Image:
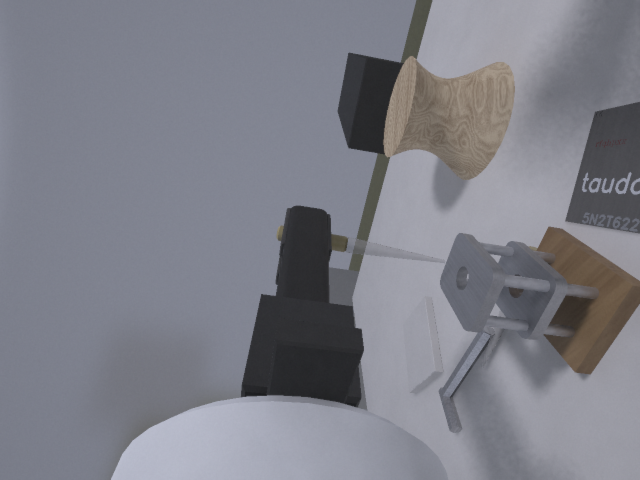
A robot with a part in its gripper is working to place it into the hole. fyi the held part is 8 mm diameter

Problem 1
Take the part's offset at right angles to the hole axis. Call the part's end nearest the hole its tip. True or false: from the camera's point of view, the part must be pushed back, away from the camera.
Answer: False

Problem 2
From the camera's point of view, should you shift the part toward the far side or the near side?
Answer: The near side

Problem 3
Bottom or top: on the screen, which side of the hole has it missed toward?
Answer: top

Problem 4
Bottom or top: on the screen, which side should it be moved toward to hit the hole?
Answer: bottom

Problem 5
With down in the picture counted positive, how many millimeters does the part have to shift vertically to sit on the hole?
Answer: 6.7 mm

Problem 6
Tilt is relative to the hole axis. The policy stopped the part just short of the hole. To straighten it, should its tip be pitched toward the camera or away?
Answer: Its tip should be pitched away from the camera.

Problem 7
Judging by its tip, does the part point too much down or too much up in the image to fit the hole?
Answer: down

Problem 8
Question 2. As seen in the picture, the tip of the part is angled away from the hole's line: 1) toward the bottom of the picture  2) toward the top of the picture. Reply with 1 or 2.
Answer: 1
